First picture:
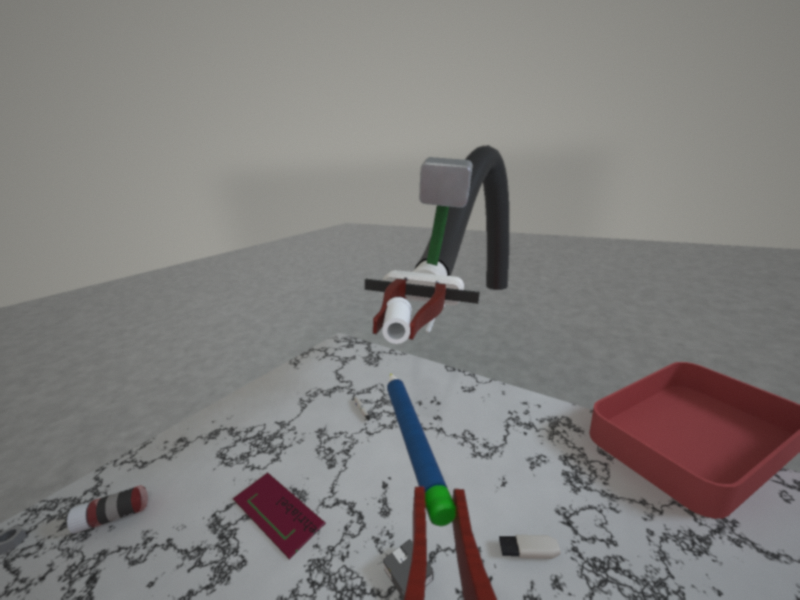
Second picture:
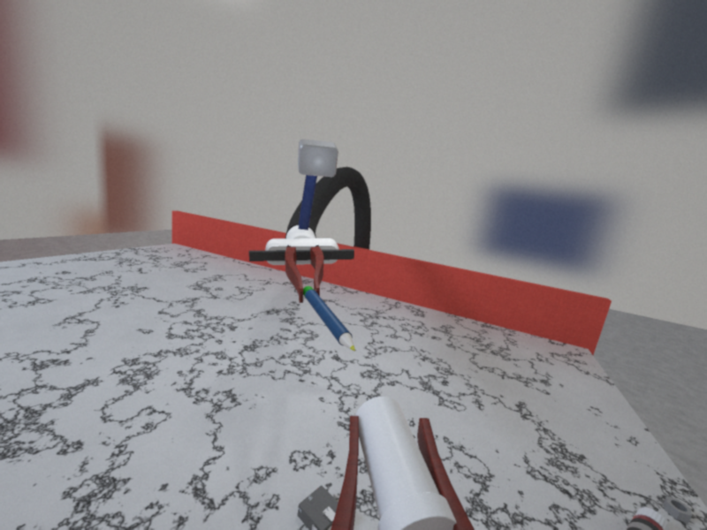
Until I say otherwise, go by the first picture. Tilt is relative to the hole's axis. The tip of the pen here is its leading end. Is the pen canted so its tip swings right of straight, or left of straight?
Left
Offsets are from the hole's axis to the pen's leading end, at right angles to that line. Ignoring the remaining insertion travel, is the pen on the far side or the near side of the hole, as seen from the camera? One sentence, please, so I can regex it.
It is on the far side.
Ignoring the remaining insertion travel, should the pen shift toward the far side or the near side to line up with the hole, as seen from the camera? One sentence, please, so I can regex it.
It should shift toward the near side.
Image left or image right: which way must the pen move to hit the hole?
Image right
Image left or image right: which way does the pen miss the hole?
Image left
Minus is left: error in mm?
-1 mm
